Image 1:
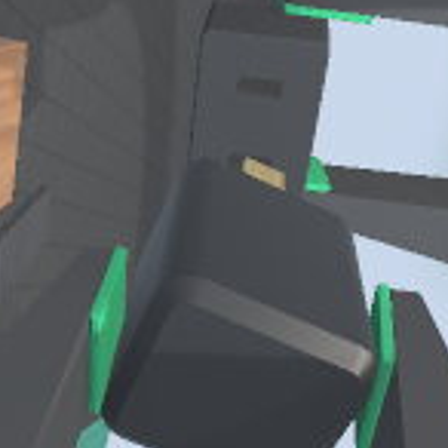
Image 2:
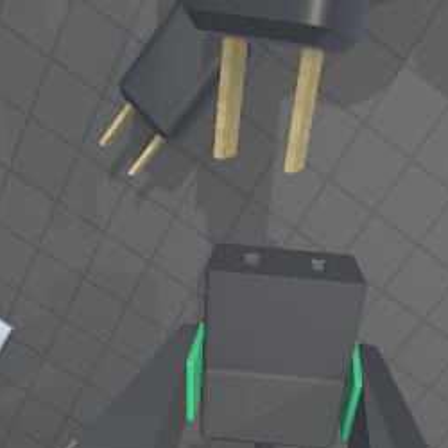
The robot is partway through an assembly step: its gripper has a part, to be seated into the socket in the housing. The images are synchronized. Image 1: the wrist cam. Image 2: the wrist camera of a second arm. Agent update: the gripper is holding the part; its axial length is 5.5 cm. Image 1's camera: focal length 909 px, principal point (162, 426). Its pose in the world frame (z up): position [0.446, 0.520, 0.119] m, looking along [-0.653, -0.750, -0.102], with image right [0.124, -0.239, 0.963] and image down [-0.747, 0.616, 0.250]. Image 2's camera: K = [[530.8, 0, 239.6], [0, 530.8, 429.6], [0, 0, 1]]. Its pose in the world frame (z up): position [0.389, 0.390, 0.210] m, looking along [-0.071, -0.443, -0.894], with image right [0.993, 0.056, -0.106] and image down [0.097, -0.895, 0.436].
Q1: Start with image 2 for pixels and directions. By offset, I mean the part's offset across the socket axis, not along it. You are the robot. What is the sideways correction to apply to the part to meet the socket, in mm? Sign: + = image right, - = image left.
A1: +6.6 mm
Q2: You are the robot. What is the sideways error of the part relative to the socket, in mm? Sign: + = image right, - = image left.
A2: -6.6 mm
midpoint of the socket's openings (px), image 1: (253, 126)
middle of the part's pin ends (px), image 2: (258, 165)
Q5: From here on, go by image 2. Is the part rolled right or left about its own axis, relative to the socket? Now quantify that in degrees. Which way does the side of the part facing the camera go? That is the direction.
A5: 19 degrees left
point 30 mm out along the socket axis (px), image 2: (309, 69)
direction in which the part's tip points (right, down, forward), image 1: [0.09, -0.58, 0.81]
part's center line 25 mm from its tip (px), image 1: (241, 277)
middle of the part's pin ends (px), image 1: (244, 205)
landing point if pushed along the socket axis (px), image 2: (250, 259)
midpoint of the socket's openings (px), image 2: (285, 261)
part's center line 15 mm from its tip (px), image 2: (272, 58)
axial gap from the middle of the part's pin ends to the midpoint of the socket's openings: 15.9 mm
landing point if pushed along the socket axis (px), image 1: (249, 165)
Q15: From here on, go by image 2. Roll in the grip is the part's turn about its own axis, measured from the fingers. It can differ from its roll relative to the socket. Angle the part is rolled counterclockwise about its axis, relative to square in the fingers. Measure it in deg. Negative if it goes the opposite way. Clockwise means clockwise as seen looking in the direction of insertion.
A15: -19
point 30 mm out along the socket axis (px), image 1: (242, 204)
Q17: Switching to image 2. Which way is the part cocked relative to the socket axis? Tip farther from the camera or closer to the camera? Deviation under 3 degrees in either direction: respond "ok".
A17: ok
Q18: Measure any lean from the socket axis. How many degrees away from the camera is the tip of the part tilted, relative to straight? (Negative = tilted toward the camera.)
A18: 2°
